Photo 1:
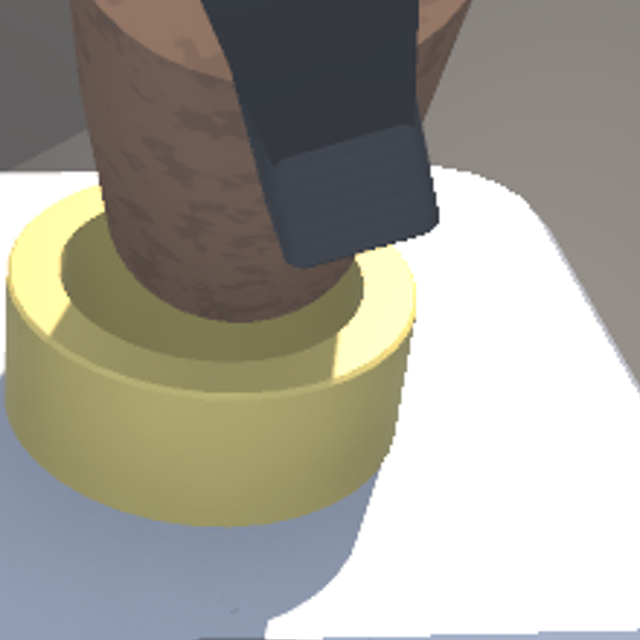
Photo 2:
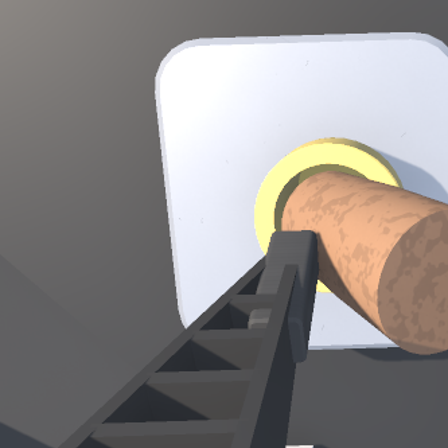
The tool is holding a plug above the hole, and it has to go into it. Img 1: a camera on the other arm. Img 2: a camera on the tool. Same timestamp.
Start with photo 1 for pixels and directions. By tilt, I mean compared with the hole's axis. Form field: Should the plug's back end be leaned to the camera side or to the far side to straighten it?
The back end should be leaned 33° to the far side.

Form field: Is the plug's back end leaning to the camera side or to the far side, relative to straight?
The back end leans 33° to the camera side.

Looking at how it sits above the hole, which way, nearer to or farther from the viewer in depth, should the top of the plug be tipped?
Away from the viewer

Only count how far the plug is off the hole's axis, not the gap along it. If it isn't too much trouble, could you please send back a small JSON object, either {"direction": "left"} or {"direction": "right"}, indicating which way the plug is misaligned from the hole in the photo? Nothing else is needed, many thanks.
{"direction": "right"}
